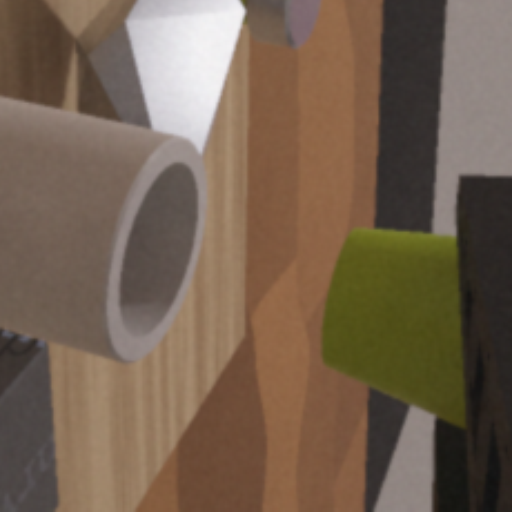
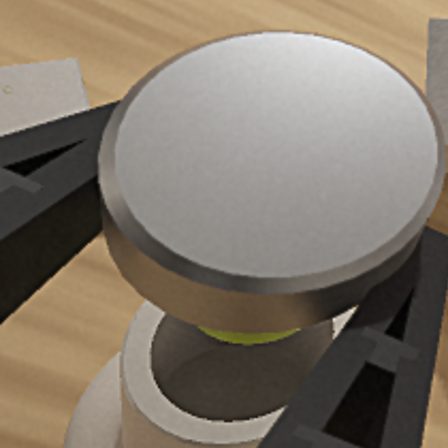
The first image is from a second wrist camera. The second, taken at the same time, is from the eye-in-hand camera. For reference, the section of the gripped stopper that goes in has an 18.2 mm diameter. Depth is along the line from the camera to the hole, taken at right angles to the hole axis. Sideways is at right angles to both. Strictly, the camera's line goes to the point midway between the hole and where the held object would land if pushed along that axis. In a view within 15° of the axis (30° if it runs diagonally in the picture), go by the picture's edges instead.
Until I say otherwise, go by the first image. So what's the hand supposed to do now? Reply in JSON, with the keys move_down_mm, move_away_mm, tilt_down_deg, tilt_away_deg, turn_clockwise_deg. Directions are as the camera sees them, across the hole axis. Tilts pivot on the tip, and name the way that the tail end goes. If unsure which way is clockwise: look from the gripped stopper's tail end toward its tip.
{"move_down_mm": -0.2, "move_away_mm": 0.2, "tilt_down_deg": 0, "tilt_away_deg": 0, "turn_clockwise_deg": 0}
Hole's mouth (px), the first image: [161, 248]
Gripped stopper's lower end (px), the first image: [343, 296]
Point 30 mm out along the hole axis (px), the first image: [428, 316]
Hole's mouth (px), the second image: [246, 341]
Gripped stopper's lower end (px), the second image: [260, 279]
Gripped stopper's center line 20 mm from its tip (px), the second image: [278, 198]
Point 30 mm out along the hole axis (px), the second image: [269, 243]
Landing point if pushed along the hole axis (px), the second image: [245, 343]
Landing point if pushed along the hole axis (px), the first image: [160, 249]
